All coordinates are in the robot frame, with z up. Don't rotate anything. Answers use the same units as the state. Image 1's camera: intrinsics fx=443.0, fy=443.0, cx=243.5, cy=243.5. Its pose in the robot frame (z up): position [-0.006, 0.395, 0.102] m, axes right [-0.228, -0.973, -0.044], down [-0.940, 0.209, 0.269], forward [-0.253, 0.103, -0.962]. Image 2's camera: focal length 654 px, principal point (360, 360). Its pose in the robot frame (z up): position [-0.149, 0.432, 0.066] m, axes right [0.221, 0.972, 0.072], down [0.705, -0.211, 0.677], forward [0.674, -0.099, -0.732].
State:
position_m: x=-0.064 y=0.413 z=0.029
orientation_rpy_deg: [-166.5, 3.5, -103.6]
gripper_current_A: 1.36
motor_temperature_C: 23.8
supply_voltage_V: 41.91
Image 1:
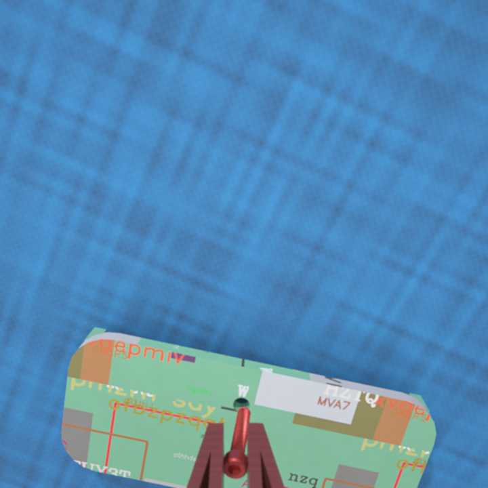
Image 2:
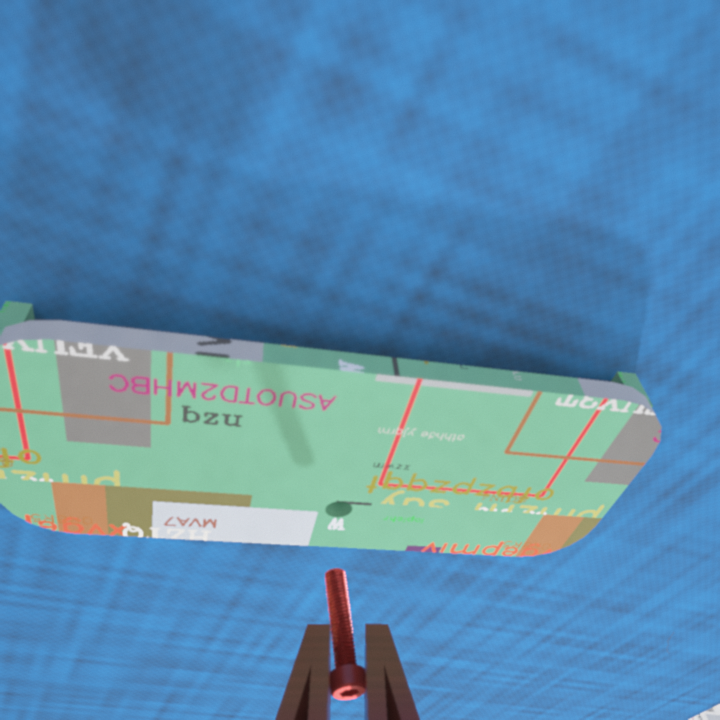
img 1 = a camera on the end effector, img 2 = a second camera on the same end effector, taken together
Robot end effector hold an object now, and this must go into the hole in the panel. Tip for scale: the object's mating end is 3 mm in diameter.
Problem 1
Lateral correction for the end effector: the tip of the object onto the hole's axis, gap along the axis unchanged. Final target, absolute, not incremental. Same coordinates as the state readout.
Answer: x=-0.068 y=0.415 z=0.029
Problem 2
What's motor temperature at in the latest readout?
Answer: 23.8 C
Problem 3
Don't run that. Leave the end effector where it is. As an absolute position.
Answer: x=-0.064 y=0.413 z=0.029
